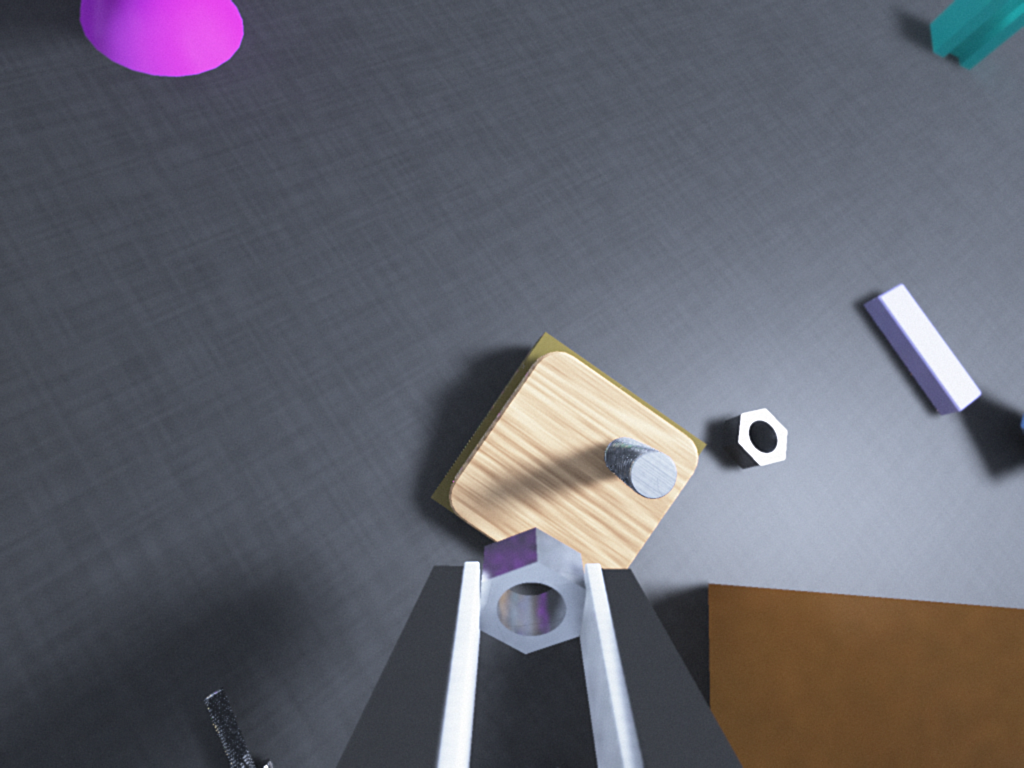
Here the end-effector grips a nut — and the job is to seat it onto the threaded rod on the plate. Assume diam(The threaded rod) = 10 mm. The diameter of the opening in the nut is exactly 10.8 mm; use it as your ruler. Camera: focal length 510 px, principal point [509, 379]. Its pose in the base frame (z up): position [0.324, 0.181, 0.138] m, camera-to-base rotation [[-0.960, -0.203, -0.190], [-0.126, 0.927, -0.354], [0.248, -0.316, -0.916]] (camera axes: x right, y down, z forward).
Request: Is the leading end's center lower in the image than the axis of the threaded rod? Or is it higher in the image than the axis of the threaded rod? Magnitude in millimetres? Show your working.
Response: Leading end at [530, 570], threaded rod at [653, 475]
Gap along the axis ≈ 15.1 mm
Pushed straight on, it lands at [525, 541]
Its miss has a component of 65.6 px toward the bottom of the picture
Scale that way ≈ 4.99 px/mm
Offset = 65.6 / 4.99 = 13.1 mm
=> 13.1 mm lower
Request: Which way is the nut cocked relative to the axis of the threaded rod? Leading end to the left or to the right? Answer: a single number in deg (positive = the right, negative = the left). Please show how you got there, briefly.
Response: Leading end at [530, 570]
10 mm back along its center line: [531, 617]
If it were straight, that would be at [534, 596]
The difference has a component of 2.3 px to the left
At about 6.62 px/mm, that's 2.3 / 6.62 = 0.3 mm
Its rear end leans asin(0.3 / 10) = 2° that way, so its leading end points to the right
=> 2
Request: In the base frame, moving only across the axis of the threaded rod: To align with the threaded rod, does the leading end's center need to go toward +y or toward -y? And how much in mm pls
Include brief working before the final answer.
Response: Move to the right ≈ 25.8 mm, along [-0.96, -0.14, 0.22]
Move toward the bottom of the picture ≈ -13.1 mm, along [-0.20, 0.92, -0.32]
y: 25.8 × -0.14 + -13.1 × 0.92 = -15.7 mm
=> 15.7 mm -y
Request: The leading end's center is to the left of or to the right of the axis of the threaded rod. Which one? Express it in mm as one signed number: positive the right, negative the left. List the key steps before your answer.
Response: Leading end at [530, 570], threaded rod at [653, 475]
Gap along the axis ≈ 15.1 mm
Pushed straight on, it lands at [525, 541]
Its miss has a component of 128.4 px to the left
Scale that way ≈ 4.98 px/mm
Offset = 128.4 / 4.98 = 25.8 mm
=> -25.8
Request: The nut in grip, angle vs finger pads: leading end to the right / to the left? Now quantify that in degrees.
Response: 0°
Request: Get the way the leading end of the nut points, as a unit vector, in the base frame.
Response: [-0.12, -0.66, -0.74]
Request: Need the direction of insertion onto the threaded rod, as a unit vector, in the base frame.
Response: [-0.16, -0.36, -0.92]
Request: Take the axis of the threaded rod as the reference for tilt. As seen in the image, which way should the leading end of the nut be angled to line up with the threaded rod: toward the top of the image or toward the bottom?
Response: bottom
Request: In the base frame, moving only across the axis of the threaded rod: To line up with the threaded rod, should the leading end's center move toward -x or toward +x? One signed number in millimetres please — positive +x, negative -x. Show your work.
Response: Move to the right ≈ 25.8 mm, along [-0.96, -0.14, 0.22]
Move toward the bottom of the picture ≈ -13.1 mm, along [-0.20, 0.92, -0.32]
x: 25.8 × -0.96 + -13.1 × -0.2 = -22.1 mm
=> -22.1
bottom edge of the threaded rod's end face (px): [653, 499]
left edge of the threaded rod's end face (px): [629, 475]
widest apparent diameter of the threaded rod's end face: 48 px
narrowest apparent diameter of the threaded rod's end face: 47 px
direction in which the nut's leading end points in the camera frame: [0.01, -0.36, 0.93]
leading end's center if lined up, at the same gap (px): [680, 492]
